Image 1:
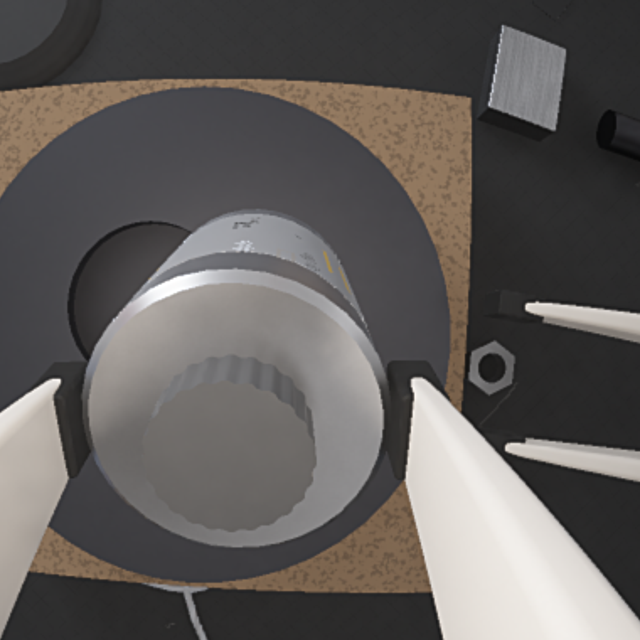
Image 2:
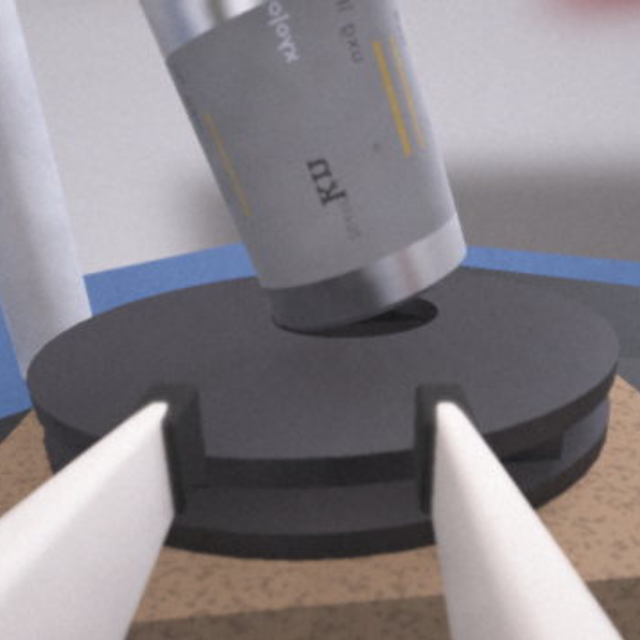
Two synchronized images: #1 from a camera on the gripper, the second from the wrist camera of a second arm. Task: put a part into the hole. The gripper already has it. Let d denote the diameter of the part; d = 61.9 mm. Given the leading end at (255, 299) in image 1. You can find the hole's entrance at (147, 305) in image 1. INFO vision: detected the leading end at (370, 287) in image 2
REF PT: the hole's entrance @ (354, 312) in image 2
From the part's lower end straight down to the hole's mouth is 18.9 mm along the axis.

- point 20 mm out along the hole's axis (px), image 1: (134, 303)
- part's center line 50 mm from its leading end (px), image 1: (246, 351)
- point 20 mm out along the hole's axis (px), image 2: (352, 259)
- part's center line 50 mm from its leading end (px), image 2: (311, 119)
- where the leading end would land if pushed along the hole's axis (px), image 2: (372, 346)
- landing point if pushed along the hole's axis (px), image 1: (257, 301)
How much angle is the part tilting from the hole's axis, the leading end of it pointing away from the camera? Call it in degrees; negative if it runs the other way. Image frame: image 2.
2
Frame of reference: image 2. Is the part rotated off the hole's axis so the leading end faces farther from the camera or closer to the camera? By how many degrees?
farther, 2°
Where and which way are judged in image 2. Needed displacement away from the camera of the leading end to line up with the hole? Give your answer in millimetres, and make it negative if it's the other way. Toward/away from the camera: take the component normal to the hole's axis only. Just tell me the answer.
41.1
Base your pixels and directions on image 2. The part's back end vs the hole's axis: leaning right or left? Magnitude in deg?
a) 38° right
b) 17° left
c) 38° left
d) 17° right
b
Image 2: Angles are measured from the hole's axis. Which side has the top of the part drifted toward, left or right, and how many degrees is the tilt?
Left, 17°
